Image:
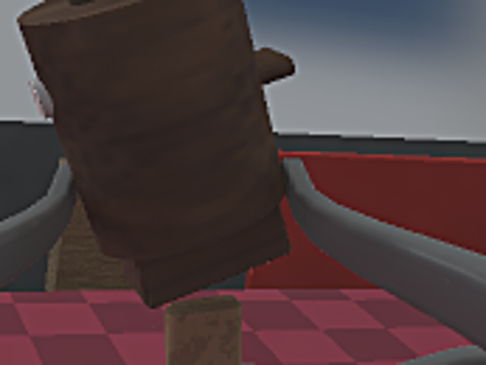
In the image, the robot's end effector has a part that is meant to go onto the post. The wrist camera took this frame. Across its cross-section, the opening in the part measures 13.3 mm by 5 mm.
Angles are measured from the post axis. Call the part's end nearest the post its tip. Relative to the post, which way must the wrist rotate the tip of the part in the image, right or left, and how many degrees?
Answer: Left, 14 degrees
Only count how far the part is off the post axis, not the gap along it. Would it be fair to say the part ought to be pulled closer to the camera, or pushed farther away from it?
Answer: pushed
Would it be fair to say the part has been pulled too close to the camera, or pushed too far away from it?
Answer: pulled
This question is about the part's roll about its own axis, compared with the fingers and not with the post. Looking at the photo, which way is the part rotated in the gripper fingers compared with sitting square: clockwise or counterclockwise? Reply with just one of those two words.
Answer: counterclockwise
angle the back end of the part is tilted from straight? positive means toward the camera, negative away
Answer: +5°
